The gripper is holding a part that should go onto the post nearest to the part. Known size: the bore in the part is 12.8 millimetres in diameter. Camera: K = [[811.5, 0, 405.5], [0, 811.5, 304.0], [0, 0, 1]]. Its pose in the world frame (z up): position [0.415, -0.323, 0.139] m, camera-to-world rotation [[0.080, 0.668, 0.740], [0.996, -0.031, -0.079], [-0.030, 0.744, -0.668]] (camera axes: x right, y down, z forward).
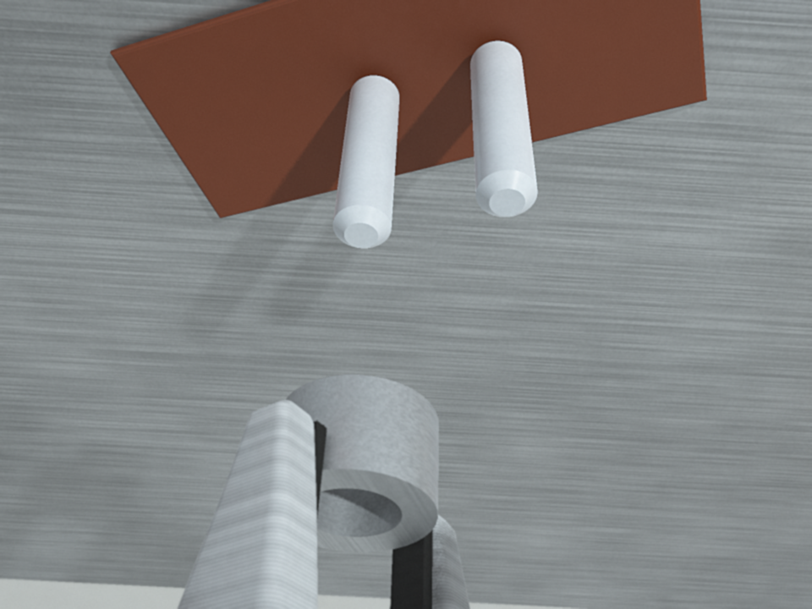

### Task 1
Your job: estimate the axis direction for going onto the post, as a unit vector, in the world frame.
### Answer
[0.00, 0.00, -1.00]
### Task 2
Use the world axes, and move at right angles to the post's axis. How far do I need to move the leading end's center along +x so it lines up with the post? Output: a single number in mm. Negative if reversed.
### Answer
-4
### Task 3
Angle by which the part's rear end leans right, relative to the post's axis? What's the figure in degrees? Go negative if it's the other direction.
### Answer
0
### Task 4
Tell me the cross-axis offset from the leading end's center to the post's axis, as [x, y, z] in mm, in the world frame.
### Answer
[-4.0, -1.5, 0.0]
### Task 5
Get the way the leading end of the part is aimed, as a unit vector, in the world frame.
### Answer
[0.00, 0.00, -1.00]
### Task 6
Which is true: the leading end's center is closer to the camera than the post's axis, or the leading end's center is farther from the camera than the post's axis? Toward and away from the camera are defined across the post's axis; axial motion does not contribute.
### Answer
farther
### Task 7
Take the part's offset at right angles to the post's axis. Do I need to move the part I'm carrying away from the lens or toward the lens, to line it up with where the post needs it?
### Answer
I need to move it toward the lens.
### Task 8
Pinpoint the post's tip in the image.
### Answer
(361, 235)
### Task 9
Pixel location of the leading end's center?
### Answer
(359, 421)
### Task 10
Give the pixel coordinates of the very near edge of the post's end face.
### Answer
(362, 222)
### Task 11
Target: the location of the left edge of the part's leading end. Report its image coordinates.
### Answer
(280, 414)
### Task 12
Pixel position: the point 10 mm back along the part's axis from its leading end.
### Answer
(354, 485)
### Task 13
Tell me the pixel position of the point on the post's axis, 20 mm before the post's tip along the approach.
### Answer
(351, 330)
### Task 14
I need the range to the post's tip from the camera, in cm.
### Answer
13.2 cm
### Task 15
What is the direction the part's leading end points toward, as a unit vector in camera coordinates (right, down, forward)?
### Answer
[0.03, -0.74, 0.67]
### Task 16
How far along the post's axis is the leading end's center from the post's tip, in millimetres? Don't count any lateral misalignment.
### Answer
33 mm
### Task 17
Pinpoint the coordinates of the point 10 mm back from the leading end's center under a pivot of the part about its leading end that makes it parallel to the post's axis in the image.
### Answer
(354, 485)
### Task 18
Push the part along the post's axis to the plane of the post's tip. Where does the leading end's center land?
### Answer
(373, 252)
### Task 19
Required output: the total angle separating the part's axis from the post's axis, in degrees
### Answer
0°
